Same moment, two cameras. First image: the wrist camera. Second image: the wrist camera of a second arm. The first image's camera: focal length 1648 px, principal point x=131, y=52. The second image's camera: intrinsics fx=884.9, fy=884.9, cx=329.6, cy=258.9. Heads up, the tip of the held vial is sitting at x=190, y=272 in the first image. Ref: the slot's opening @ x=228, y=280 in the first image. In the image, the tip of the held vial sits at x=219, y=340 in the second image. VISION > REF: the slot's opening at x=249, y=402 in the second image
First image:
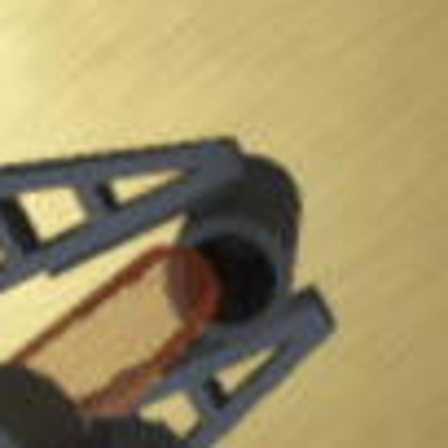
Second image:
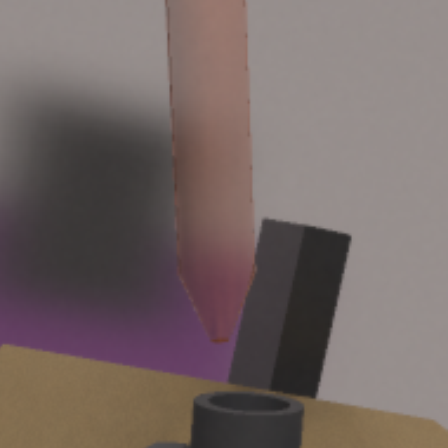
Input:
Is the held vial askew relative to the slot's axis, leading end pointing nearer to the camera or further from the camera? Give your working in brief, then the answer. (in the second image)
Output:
If it were straight, the held vial would be seen about 82° from end-on
It's seen about 77° from end-on
Its tail end leans 82 - 77 = 5° nearer to the camera, so its leading end points further from the camera
=> further
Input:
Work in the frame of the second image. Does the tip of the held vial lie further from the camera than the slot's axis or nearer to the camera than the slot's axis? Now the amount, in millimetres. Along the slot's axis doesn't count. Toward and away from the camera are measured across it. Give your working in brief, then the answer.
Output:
The second image: leading end at x=219, y=340, slot at x=249, y=402
The first image: leading end at x=190, y=272, slot at x=228, y=280
Let g be the gap along the axis, d the offset away from the second image's camera, and s the offset to the right in the second image
s ≈ -5.3 mm
In the second image it looks 9.2 mm out along the axis: 0.98 g + 0.2 d = 9.2
In the first image it looks 0.3 mm out along the axis: 0.28 g - 0.71 d + 0.65 s = 0.3
Solving: g = 9.7 mm, d = -1.5 mm
=> 1.5 mm nearer
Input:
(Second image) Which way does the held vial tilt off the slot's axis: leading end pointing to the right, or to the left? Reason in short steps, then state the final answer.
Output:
Leading end at x=219, y=340
30 mm back along its center line: x=211, y=147
If it were straight, that would be at x=234, y=149
The difference has a component of 22.3 px to the left
At about 6.55 px/mm, that's 22.3 / 6.55 = 3.4 mm
Its tail end leans asin(3.4 / 30) = 7° that way, so its leading end points to the right
=> right
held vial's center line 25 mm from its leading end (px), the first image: x=141, y=317
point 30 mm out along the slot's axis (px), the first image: x=210, y=348
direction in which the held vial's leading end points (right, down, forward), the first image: [0.26, -0.08, 0.96]
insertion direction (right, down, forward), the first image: [0.13, -0.13, 0.98]
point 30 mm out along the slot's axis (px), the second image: x=264, y=214
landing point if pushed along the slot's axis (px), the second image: x=215, y=402
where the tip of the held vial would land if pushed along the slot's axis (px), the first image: x=197, y=253
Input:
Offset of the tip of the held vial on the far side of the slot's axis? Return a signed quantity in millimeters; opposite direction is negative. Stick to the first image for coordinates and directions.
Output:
-2.3
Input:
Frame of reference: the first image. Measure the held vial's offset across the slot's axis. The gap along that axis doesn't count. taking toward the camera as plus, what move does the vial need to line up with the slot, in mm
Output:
-2.3 mm
